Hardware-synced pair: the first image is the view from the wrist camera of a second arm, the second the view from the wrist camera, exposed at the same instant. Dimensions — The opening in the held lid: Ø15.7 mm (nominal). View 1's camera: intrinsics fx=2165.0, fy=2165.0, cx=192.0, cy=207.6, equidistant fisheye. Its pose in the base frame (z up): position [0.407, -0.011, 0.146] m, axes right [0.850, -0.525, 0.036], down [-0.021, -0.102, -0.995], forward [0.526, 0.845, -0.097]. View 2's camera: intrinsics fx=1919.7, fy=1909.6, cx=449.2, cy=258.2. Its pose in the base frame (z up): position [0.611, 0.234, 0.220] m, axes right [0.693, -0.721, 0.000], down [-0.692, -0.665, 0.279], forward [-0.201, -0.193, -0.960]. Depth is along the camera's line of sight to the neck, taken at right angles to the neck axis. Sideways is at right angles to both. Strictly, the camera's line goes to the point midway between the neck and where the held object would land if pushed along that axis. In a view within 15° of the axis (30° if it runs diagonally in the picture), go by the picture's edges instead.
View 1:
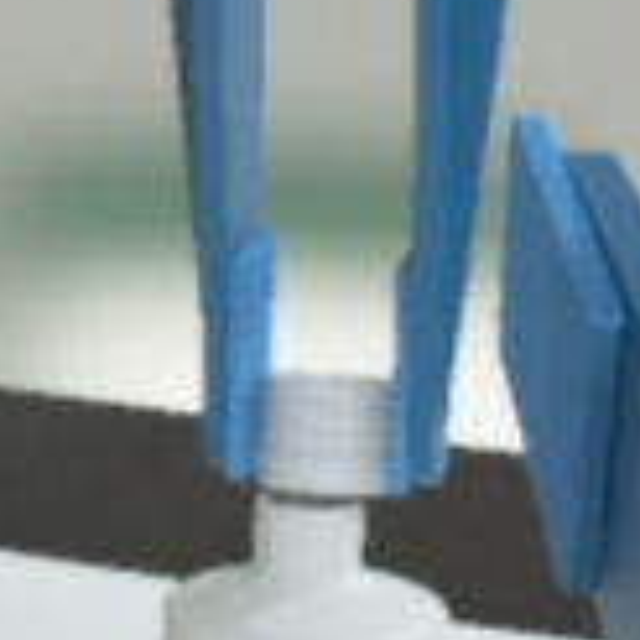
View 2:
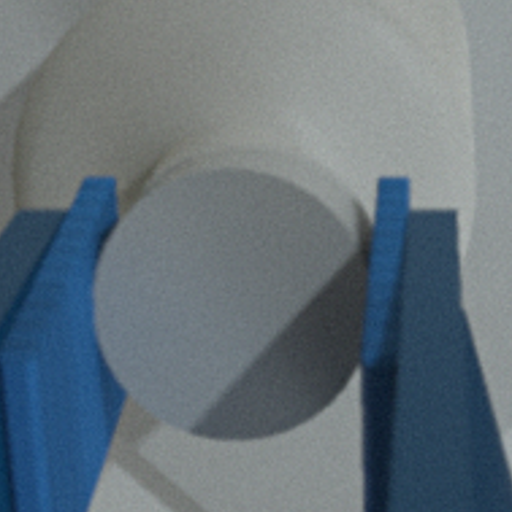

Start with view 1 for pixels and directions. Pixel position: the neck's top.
x=309, y=497

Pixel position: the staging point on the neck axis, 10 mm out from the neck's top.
x=313, y=424

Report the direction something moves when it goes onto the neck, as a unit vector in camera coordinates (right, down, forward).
[-0.04, 0.99, 0.10]

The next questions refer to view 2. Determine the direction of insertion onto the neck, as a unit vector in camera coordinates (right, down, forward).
[0.00, -0.28, 0.96]

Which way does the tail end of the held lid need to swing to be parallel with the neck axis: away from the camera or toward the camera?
Away

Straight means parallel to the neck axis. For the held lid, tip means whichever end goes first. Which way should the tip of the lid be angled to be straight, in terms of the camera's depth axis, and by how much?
Toward the camera, 6°

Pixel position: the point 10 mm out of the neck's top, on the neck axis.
x=206, y=277

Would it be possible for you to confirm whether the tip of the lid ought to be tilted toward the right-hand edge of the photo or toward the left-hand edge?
It ought to be tilted toward the left-hand edge.

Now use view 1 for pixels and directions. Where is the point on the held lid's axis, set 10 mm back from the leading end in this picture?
x=332, y=410

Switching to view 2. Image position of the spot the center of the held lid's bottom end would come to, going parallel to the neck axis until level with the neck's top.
x=258, y=259

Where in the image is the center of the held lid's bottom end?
x=255, y=268

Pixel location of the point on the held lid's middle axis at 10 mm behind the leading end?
x=240, y=293

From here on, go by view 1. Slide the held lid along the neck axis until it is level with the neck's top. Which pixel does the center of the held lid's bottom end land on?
x=327, y=501

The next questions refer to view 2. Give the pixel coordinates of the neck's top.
x=222, y=239

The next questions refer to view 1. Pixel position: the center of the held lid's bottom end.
x=328, y=485

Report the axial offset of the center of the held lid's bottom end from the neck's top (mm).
2.2 mm
